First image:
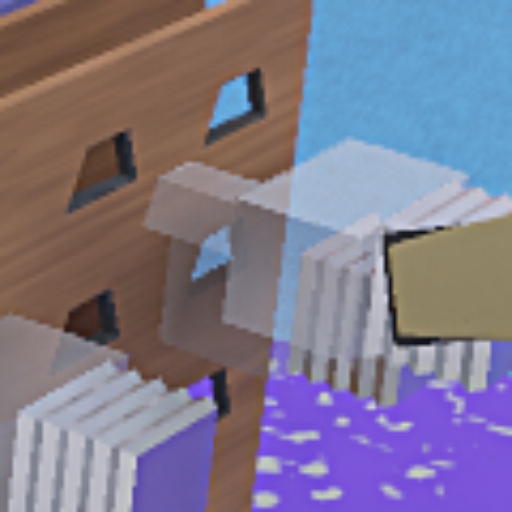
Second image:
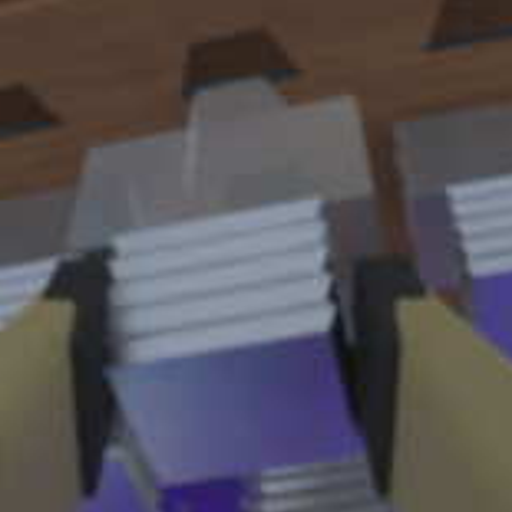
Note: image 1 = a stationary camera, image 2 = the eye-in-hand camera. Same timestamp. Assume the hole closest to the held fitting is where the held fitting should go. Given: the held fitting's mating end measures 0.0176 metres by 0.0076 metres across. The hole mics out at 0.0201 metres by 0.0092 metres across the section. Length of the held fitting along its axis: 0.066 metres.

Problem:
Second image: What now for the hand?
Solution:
It's lined up and straight, so slide it straight in.
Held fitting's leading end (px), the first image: x=172, y=190
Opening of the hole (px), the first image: x=105, y=167
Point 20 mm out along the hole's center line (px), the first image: x=206, y=201
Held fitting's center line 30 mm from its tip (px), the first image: x=329, y=241
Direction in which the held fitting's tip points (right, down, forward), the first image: [-0.87, -0.21, 0.45]
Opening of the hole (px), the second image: x=234, y=62
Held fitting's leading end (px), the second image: x=235, y=102
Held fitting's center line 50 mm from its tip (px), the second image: x=237, y=315
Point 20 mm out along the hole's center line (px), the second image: x=233, y=124
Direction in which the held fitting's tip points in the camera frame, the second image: [0.00, -0.66, 0.75]
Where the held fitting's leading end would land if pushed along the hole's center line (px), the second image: x=235, y=63
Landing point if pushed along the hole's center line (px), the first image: x=105, y=169
